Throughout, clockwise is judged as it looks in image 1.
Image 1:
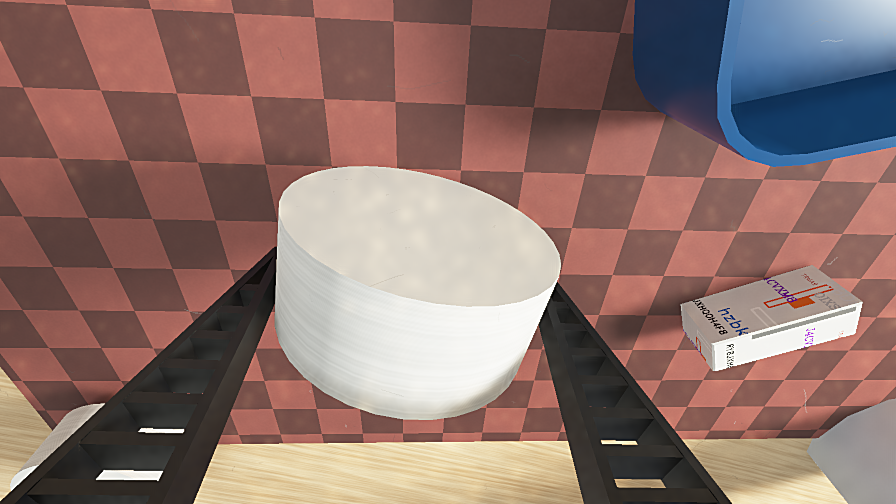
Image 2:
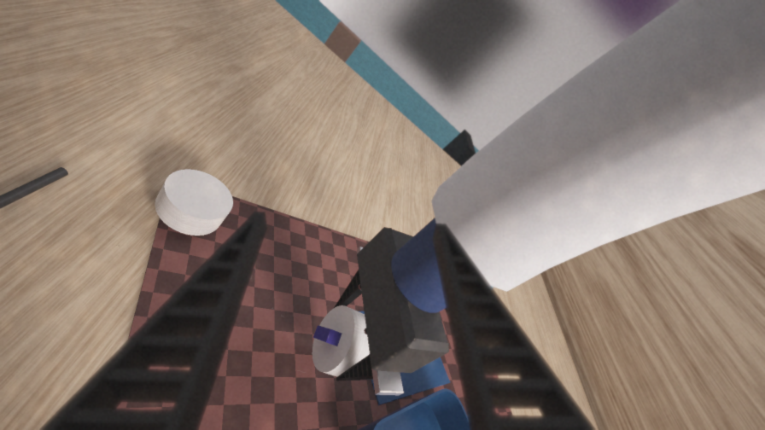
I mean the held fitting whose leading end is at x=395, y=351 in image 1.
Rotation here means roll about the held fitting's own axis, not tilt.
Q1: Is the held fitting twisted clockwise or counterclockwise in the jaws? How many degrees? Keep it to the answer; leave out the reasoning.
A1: 32° counterclockwise
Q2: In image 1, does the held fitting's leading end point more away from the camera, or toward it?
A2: away
